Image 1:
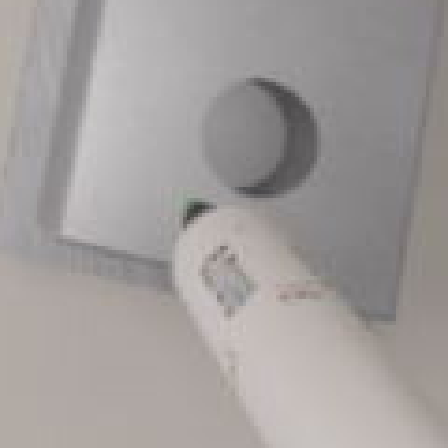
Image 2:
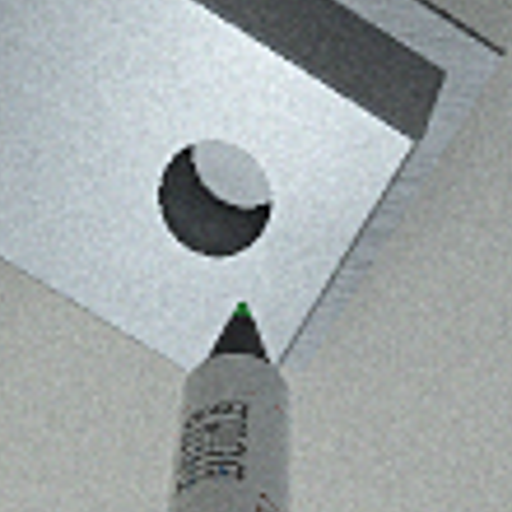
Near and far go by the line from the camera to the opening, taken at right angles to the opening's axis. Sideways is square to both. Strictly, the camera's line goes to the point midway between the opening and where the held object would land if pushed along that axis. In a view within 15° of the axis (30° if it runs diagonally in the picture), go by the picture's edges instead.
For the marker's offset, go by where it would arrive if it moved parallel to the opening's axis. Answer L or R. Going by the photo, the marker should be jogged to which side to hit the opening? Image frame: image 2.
L

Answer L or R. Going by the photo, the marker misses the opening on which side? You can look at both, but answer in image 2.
R

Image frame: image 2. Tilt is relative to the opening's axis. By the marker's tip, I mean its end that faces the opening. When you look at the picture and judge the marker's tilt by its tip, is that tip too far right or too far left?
The tip is too far left.

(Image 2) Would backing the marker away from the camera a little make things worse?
Yes

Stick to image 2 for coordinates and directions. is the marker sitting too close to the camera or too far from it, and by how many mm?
too far from the camera, 8.4 mm

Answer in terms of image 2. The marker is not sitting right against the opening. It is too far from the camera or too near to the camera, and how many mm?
Too far from the camera, by 8.4 mm.
